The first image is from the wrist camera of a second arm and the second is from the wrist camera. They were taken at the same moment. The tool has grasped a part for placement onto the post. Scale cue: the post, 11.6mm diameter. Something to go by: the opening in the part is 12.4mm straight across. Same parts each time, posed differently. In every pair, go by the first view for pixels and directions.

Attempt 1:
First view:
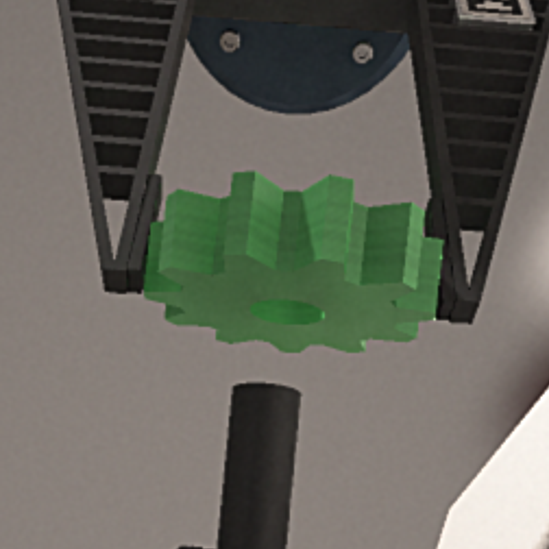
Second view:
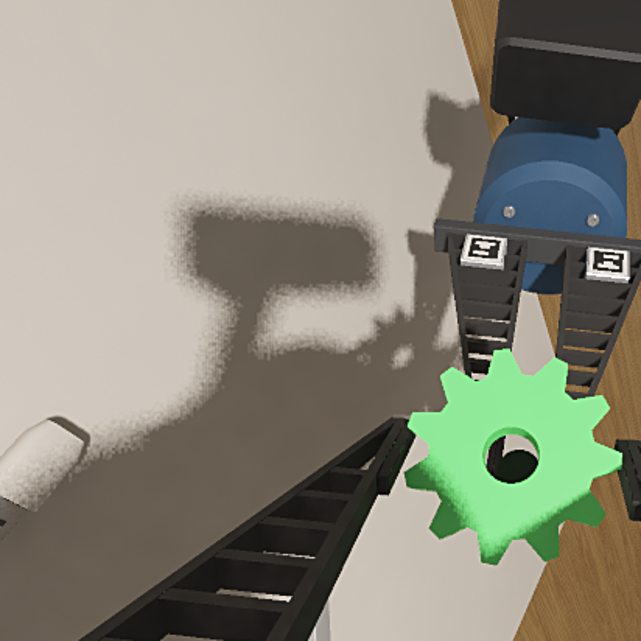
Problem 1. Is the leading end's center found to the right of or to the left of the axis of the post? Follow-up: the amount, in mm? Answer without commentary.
Right, 2.1 mm
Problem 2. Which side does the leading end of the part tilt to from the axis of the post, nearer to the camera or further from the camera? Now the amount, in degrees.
Further, 1°
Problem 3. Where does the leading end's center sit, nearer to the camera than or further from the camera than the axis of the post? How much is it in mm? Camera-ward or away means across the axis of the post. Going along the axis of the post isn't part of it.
Nearer, 1.5 mm
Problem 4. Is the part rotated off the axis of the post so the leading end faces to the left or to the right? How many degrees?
Left, 1°
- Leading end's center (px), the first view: [287, 312]
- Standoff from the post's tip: 12.9 mm

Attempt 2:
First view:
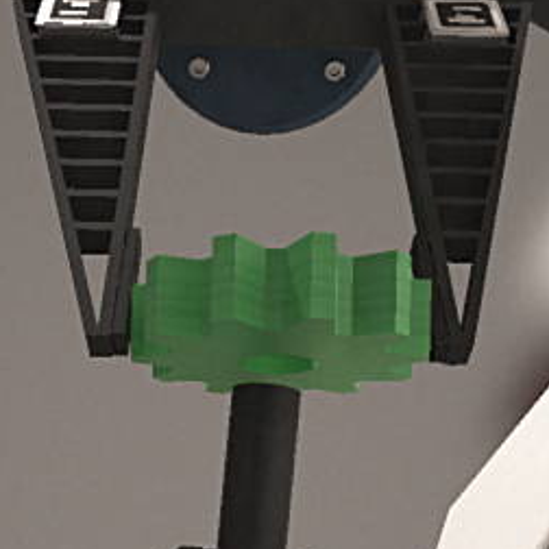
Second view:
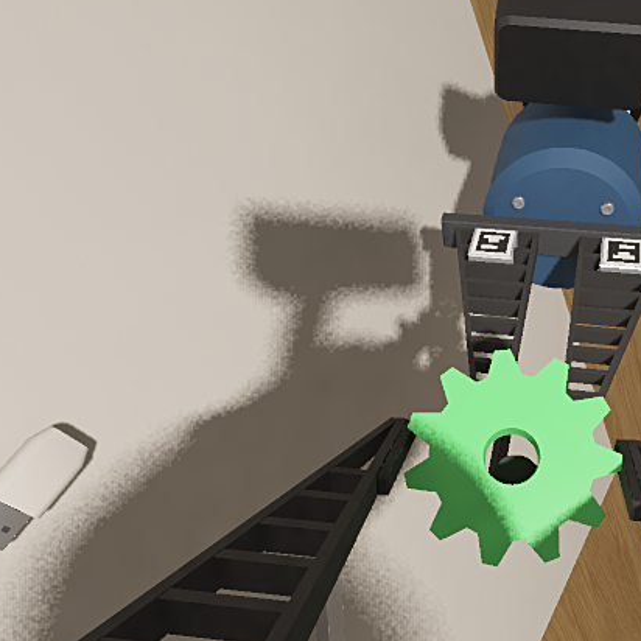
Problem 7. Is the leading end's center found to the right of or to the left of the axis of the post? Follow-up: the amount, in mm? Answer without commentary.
Right, 1.4 mm
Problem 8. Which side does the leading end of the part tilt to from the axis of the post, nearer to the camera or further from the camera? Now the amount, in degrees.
0°
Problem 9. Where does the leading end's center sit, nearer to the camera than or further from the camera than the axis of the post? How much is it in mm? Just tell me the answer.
Nearer, 3.9 mm
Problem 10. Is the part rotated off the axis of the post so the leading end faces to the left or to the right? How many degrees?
Right, 4°
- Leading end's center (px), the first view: [277, 364]
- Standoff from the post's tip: 3.6 mm
